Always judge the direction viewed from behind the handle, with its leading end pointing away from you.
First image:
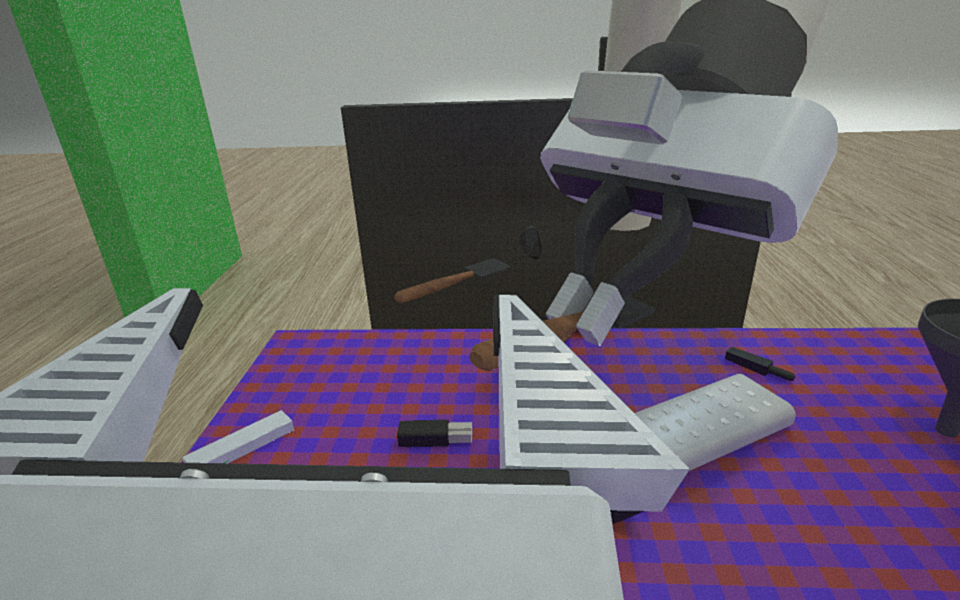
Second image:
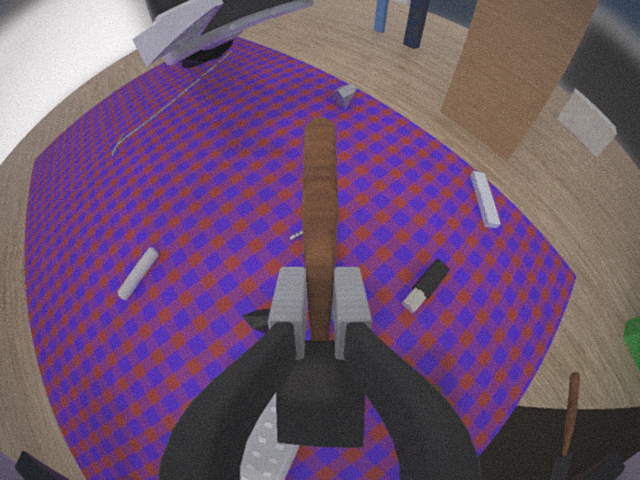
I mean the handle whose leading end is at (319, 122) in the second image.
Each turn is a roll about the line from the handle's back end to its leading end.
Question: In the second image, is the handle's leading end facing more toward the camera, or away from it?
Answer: Away
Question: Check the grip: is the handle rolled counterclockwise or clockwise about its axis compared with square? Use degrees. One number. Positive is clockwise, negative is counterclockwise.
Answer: -8
